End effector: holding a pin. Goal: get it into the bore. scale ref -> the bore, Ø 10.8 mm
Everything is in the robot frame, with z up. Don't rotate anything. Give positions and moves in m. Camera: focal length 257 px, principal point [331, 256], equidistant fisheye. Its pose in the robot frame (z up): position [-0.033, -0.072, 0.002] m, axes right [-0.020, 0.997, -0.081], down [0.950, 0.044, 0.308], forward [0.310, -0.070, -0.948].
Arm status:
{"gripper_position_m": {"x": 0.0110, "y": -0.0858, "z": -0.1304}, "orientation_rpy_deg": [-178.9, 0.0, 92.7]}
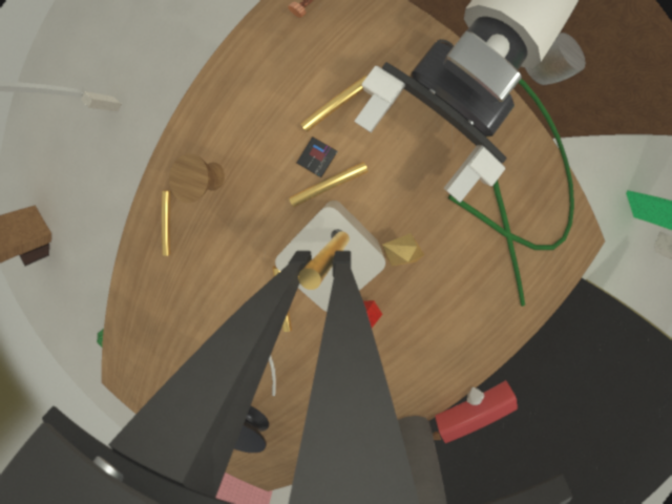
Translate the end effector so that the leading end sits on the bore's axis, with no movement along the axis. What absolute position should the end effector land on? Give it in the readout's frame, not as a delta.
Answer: {"x": 0.0119, "y": -0.0897, "z": -0.1304}

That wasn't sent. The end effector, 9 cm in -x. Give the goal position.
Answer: {"x": -0.0790, "y": -0.0858, "z": -0.1304}
